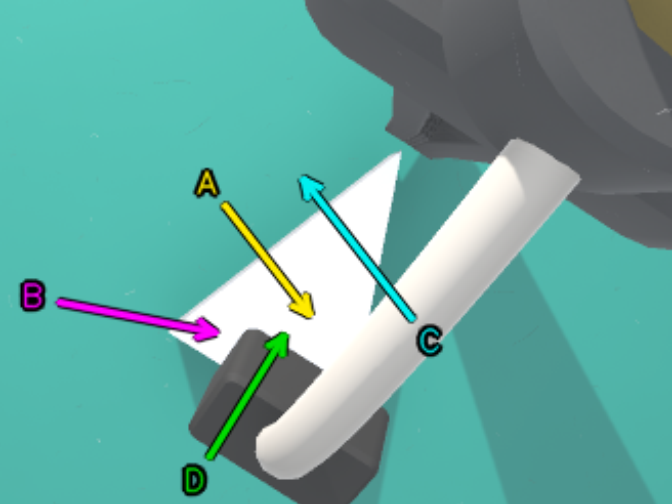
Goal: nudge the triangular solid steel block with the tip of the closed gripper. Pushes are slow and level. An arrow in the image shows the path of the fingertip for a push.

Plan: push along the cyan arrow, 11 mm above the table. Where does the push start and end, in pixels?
From (412, 318) to (303, 179)

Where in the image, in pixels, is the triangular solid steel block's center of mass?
(302, 304)

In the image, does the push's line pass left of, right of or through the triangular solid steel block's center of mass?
Right of it

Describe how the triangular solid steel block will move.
It slides, and turns counterclockwise by about 40° (seen from above).
